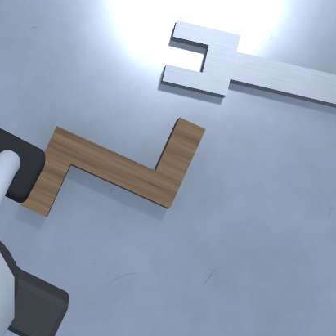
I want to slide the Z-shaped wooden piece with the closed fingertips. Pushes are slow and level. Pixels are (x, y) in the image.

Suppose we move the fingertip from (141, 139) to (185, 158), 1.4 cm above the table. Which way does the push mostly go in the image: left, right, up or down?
right

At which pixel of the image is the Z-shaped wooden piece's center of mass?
(112, 167)

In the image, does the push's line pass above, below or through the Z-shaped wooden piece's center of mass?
Above it

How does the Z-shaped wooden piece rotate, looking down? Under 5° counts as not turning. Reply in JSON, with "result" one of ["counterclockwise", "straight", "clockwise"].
{"result": "clockwise"}
